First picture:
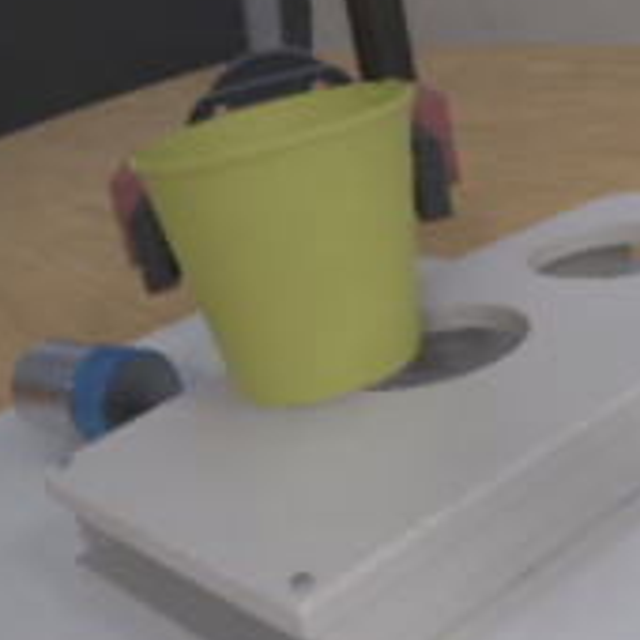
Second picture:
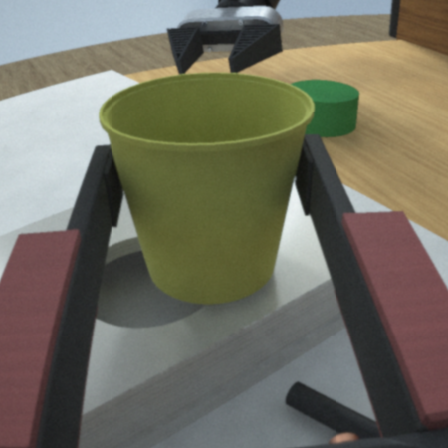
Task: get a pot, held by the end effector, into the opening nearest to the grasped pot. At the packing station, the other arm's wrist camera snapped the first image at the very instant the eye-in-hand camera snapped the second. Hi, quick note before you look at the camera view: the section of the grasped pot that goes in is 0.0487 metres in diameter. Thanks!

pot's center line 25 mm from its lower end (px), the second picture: (209, 206)
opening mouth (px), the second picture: (148, 276)
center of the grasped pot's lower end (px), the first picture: (328, 362)
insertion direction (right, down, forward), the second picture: [-0.05, 0.80, 0.59]
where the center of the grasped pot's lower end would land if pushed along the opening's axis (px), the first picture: (330, 371)
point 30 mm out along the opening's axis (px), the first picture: (400, 235)
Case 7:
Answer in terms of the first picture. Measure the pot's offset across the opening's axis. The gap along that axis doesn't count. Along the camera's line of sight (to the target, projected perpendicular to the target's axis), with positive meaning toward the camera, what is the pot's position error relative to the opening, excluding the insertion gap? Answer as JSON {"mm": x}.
{"mm": 3.7}
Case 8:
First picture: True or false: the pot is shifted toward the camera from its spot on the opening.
True
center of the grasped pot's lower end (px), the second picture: (211, 262)
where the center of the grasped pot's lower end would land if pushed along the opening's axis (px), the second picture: (212, 267)
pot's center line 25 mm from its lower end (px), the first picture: (305, 271)
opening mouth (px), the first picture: (422, 343)
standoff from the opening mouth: 2.5 mm
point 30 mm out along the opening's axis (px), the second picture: (138, 208)
